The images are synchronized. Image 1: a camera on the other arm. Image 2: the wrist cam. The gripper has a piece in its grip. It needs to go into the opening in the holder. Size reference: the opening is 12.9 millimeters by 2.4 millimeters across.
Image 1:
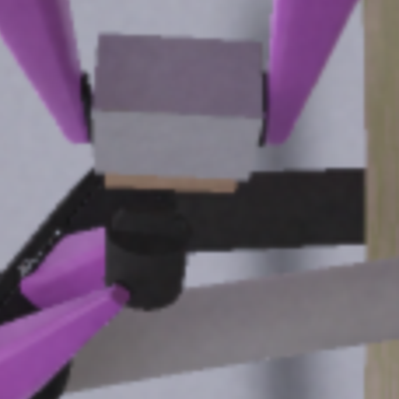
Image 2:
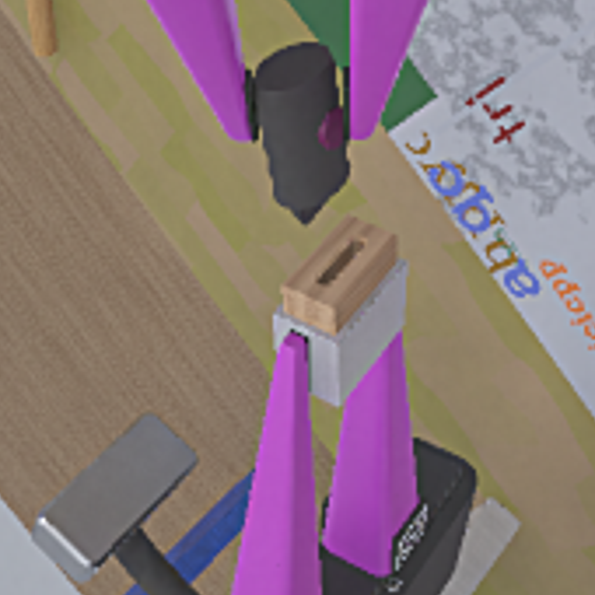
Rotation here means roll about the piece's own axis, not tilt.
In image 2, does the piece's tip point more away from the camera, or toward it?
Away

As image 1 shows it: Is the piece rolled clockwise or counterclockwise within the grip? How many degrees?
Counterclockwise, 28.3 degrees

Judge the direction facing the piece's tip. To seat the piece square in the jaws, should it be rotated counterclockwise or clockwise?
Clockwise
